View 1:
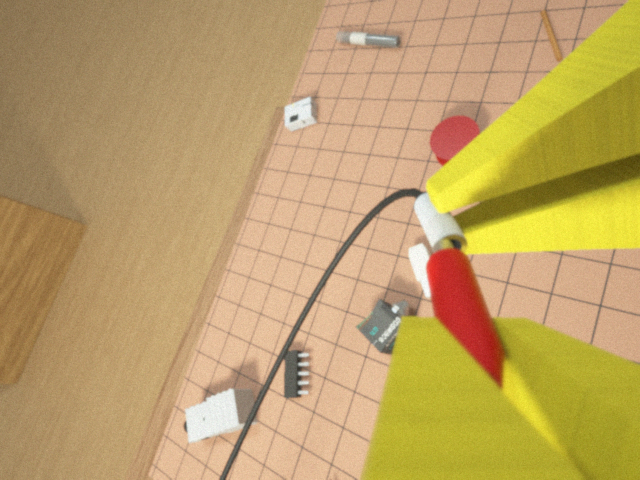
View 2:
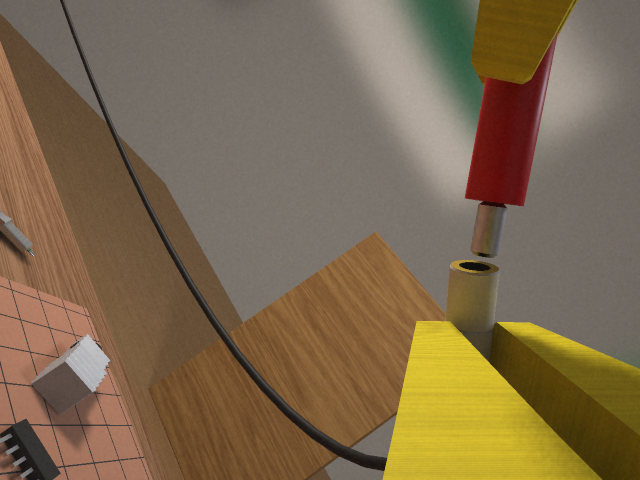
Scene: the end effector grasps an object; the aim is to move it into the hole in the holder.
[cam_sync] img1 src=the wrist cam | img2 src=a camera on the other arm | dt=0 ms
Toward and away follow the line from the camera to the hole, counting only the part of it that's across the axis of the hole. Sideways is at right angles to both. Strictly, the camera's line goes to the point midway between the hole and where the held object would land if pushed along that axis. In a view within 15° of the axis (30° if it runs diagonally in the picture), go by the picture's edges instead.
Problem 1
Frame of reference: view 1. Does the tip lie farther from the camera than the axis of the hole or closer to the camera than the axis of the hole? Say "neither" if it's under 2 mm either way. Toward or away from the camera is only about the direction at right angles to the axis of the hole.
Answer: Closer
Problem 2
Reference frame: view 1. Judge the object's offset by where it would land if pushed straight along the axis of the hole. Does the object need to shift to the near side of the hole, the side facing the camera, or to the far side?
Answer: far
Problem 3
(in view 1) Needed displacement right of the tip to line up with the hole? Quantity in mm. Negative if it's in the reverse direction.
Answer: 2.0
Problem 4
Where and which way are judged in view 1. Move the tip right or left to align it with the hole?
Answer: Right
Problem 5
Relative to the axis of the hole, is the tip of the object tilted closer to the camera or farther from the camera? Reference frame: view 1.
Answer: Farther
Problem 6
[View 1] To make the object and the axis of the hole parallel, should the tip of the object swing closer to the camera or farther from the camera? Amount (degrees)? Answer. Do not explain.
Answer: Closer, 8 deg
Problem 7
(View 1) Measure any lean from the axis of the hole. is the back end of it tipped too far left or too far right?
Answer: left
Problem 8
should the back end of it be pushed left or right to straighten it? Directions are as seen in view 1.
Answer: right
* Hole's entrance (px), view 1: (451, 247)
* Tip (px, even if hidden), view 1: (442, 246)
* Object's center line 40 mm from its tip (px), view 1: (469, 345)
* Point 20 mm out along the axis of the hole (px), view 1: (475, 293)
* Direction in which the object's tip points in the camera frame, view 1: [0.12, -0.46, 0.88]
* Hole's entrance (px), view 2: (474, 266)
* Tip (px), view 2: (483, 256)
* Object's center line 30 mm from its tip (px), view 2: (511, 105)
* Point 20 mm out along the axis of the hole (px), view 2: (484, 164)
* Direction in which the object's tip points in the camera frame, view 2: [-0.14, 0.98, 0.13]
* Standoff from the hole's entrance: 1.5 mm
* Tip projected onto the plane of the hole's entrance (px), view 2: (482, 263)
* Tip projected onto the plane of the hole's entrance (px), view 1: (440, 243)
